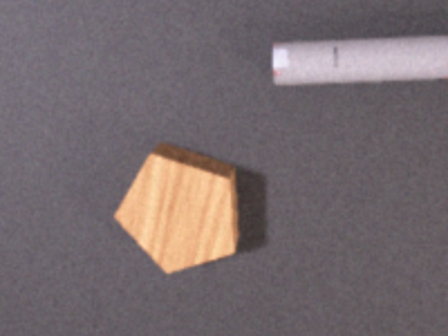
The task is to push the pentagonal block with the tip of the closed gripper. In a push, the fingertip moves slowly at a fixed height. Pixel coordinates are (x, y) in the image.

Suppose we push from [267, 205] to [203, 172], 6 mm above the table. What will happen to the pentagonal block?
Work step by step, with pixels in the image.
In the image, it goes mostly left.
The center of mass is at [183, 209]. Projected to the push's height, it's at [184, 205].
The push's line passes above the center of mass.
Pushing left, above the center of mass, turns it counterclockwise.
Answer: It slides, and turns counterclockwise by about 25° (seen from above).
